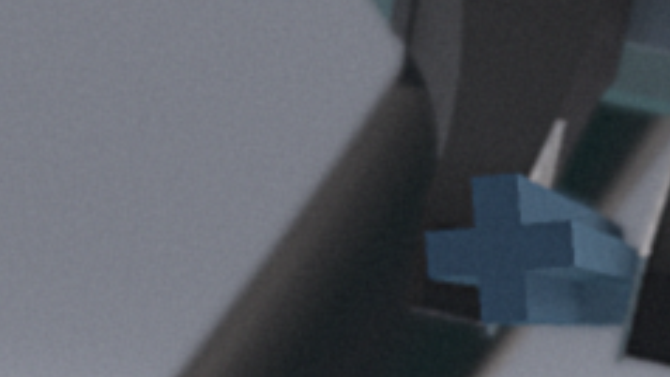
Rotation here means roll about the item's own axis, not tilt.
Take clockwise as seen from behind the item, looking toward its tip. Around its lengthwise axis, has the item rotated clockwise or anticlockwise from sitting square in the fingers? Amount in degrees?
17° clockwise
